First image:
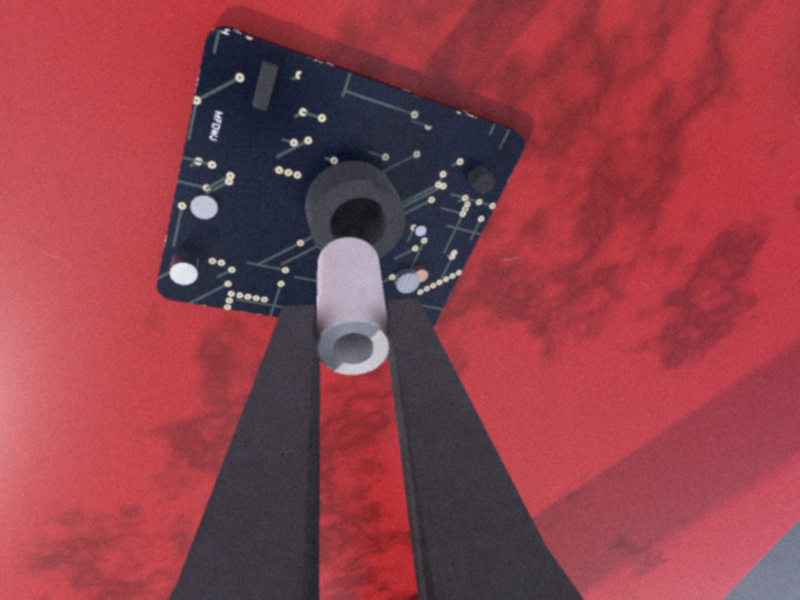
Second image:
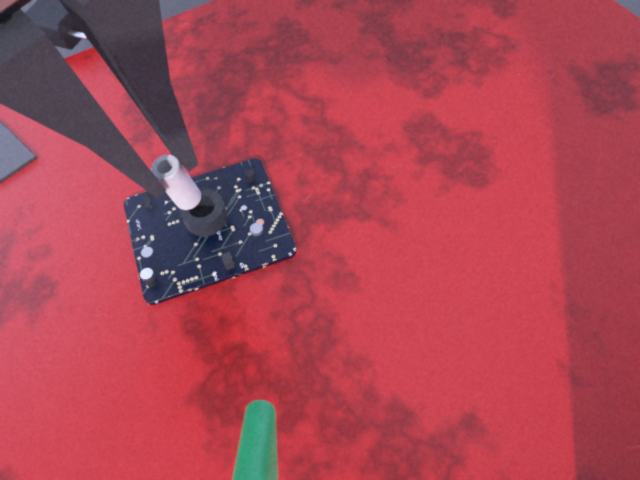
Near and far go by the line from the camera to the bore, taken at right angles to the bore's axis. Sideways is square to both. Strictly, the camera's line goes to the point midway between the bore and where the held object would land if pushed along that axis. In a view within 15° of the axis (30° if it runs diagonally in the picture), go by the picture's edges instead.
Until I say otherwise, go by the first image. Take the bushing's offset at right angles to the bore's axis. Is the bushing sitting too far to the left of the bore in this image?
Yes
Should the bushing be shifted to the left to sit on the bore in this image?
No
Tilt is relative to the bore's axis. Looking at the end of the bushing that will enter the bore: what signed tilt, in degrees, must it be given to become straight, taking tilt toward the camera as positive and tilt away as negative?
2.2°
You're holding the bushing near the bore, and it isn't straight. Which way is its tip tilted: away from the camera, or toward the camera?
away
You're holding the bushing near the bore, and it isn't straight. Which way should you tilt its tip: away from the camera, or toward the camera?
toward
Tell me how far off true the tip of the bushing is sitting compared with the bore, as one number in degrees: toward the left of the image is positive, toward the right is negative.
-8.0°
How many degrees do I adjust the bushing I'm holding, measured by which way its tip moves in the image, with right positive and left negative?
-8.0°
